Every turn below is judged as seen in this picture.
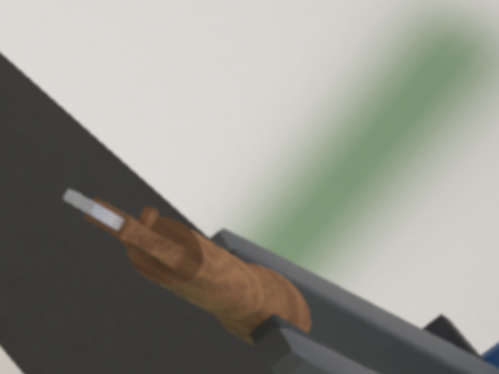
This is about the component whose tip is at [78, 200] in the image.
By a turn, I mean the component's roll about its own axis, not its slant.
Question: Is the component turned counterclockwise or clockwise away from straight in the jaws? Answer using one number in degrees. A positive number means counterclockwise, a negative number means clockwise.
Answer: 25
